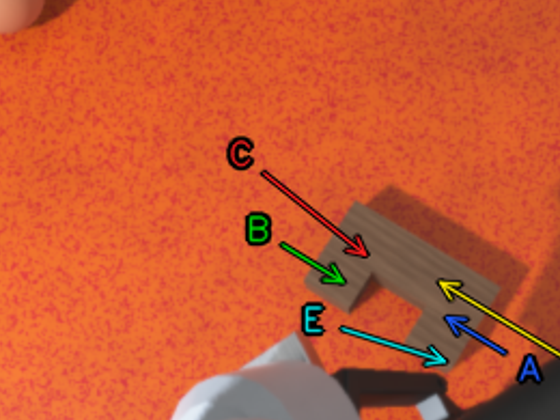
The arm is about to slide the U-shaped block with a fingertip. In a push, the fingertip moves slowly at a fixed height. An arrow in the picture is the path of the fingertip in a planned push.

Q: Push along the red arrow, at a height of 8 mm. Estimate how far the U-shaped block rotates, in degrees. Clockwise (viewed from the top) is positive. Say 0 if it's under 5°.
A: 0
